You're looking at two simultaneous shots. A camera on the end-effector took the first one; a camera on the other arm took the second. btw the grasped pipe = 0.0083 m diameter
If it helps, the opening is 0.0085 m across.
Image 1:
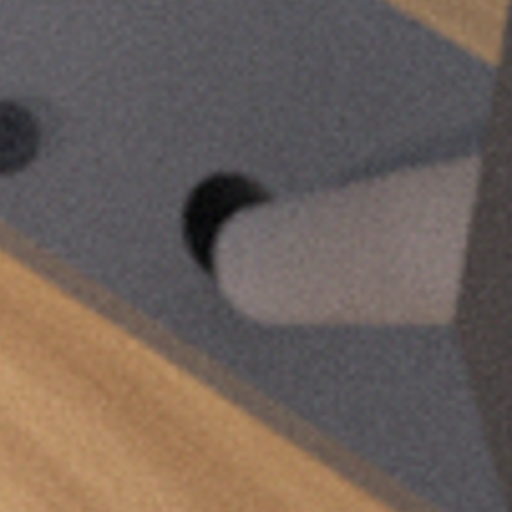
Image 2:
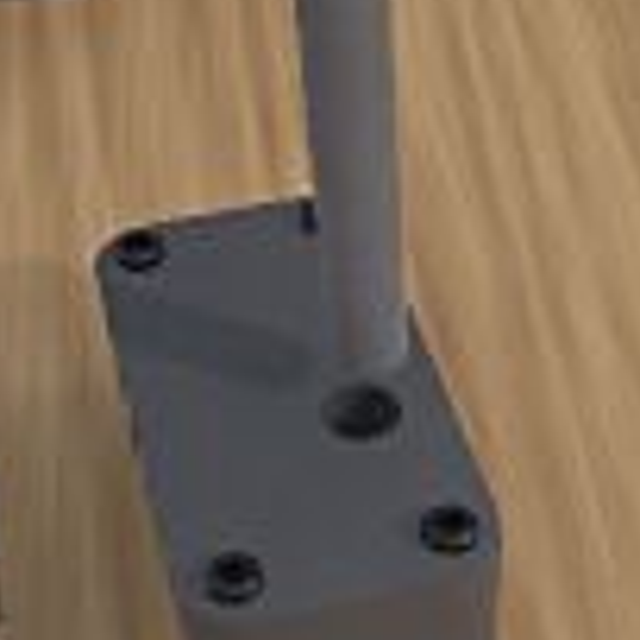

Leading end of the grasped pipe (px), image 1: (267, 264)
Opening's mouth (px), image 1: (233, 227)
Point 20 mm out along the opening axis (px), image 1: (292, 216)
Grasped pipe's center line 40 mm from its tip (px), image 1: (425, 246)
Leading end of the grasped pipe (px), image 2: (369, 348)
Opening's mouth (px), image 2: (360, 411)
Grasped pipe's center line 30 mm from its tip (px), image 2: (349, 89)
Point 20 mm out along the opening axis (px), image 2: (349, 256)
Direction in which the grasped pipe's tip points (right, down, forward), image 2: [-0.01, 0.63, 0.78]
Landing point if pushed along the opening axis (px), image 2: (372, 393)
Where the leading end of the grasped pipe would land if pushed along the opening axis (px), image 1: (249, 266)

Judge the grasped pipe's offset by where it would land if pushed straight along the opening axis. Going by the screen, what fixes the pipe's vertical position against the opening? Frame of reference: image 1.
Bring it higher

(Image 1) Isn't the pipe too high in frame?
No

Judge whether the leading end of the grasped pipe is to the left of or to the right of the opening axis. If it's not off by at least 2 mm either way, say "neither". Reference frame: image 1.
neither

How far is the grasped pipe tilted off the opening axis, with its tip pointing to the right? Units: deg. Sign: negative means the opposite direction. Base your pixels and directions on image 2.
0
